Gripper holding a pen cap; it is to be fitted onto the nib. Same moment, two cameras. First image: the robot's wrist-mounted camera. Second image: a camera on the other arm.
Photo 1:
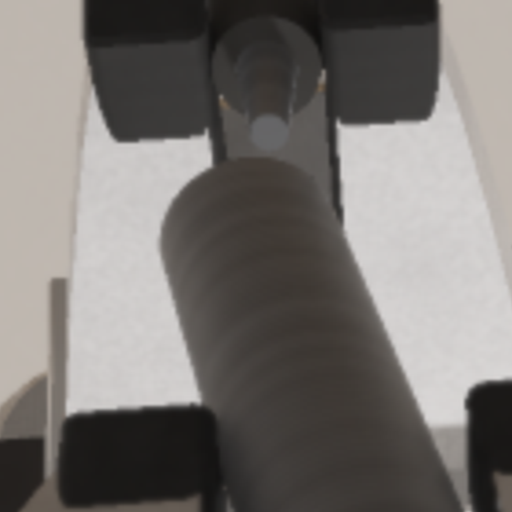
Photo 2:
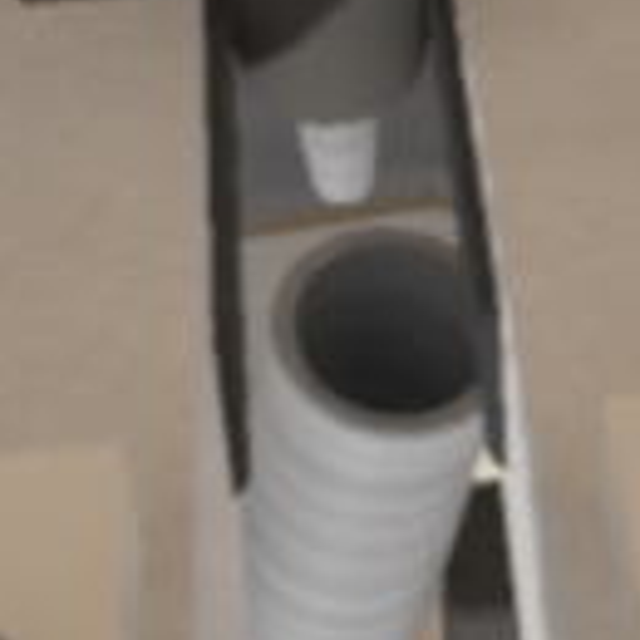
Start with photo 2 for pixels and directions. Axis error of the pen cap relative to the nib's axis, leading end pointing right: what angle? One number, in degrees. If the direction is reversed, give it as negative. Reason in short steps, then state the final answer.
Leading end at (393, 327)
30 mm back along its center line: (325, 593)
If it were straight, that would be at (410, 579)
The difference has a component of 85.4 px left
At about 17.46 px/mm, that's 85.4 / 17.46 = 4.9 mm
Its tail end leans asin(4.9 / 30) = 9° that way, so its leading end points right
Answer: 9
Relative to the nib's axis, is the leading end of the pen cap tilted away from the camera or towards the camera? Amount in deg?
away, 1°
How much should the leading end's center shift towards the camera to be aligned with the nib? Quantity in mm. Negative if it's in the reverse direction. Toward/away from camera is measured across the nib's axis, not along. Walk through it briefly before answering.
Leading end at (393, 327), nib at (343, 177)
Gap along the axis ≈ 9.7 mm
Pushed straight on, it lands at (387, 223)
Its miss has a component of 49.3 px towards the camera
Scale that way ≈ 18.86 px/mm
Offset = 49.3 / 18.86 = 2.6 mm
Answer: -2.6
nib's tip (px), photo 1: (269, 133)
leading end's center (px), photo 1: (248, 237)
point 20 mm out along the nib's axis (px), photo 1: (274, 279)
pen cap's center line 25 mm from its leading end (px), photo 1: (324, 451)
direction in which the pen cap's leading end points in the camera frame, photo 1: [-0.24, -0.63, 0.74]
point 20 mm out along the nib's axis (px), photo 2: (361, 382)
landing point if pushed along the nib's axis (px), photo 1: (247, 169)
